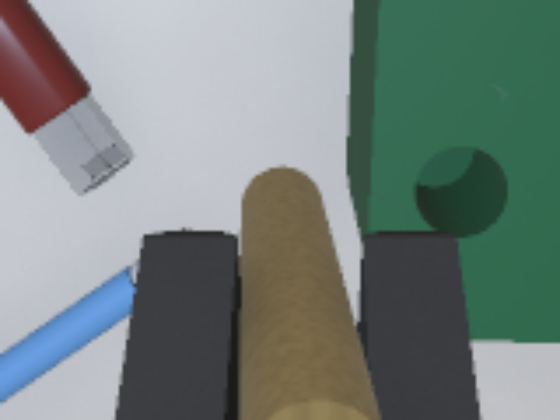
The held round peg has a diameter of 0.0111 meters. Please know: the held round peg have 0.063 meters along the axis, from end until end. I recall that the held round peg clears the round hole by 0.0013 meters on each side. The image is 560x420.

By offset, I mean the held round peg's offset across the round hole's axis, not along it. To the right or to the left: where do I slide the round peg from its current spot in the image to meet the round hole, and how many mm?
To the right, 24.8 mm
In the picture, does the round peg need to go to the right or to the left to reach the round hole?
It needs to go to the right.
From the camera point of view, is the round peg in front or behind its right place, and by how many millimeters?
In front, 8.5 mm
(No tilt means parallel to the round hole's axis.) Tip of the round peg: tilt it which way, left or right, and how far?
2° to the right
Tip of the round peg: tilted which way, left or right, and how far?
2° to the left
